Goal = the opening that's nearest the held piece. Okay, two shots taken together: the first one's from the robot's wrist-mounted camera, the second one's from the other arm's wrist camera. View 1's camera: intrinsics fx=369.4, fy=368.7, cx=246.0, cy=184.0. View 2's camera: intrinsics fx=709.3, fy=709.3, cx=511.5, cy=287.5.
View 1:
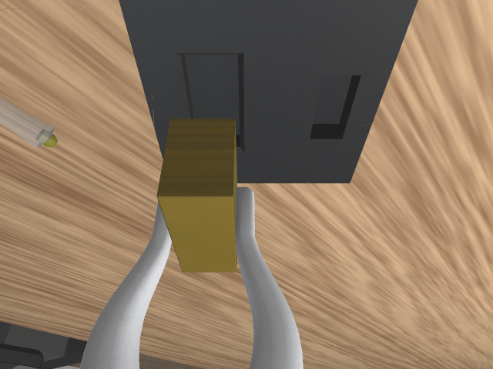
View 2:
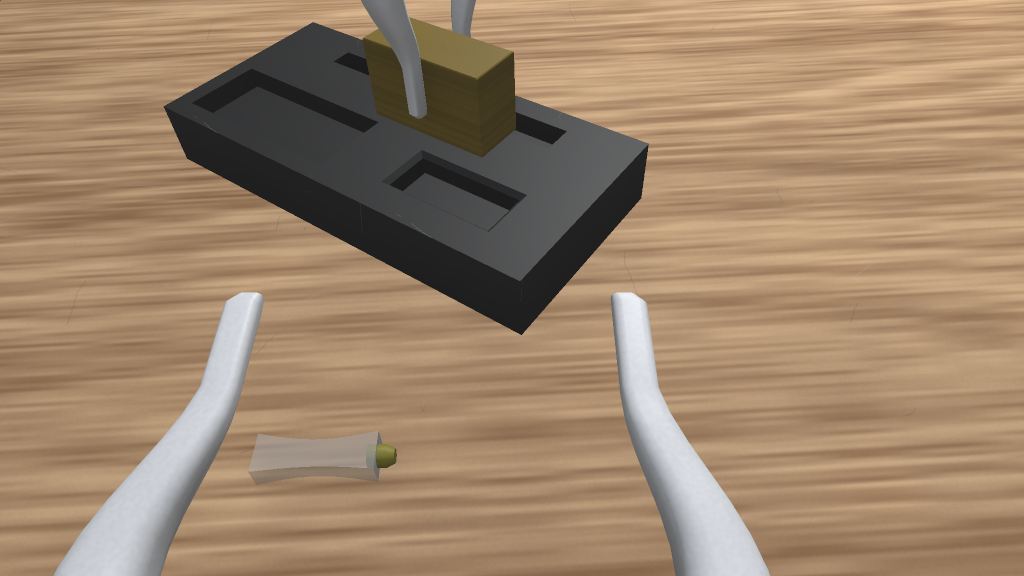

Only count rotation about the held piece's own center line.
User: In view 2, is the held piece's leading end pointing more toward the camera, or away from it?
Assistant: Away

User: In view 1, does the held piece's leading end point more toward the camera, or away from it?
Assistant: Away

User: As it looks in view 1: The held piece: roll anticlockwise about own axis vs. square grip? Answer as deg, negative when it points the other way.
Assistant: 0

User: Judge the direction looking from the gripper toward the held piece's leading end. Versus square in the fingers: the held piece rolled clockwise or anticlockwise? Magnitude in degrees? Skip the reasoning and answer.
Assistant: 0 deg

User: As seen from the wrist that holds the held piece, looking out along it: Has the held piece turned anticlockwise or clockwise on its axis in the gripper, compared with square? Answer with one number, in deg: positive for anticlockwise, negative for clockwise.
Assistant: 0
